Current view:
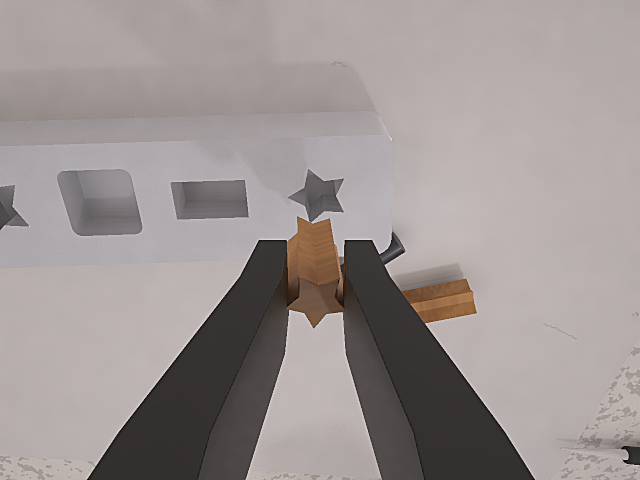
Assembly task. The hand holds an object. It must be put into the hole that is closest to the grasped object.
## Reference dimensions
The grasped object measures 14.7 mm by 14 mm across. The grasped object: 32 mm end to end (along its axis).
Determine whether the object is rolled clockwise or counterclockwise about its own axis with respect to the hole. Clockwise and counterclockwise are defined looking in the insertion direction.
Counterclockwise
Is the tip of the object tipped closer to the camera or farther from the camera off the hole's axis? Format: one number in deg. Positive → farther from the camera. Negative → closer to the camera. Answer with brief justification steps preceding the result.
If it were straight, the object would be seen about 29° from end-on
It's seen about 27° from end-on
Its back end leans 29 - 27 = 2° closer to the camera, so its tip points farther from the camera
Final answer: 2
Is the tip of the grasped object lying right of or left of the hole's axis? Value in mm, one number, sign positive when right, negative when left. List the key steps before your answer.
Tip at x=311, y=236, hole at x=318, y=196
Gap along the axis ≈ 16.7 mm
Pushed straight in, it lands at x=310, y=211
Its miss has a component of 9.0 px left
Scale that way ≈ 3.23 px/mm
Offset = 9.0 / 3.23 = 2.8 mm
Final answer: -2.8
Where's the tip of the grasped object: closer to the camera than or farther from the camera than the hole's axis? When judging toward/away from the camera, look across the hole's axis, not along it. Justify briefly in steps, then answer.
Tip at x=311, y=236, hole at x=318, y=196
Gap along the axis ≈ 16.7 mm
Pushed straight in, it lands at x=310, y=211
Its miss has a component of 13.9 px farther from the camera
Scale that way ≈ 2.94 px/mm
Offset = 13.9 / 2.94 = 4.7 mm
Final answer: Farther
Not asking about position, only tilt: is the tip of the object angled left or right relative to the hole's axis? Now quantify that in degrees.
1° left
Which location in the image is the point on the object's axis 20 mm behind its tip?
x=314, y=273
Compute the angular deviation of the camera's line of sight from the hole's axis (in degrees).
24
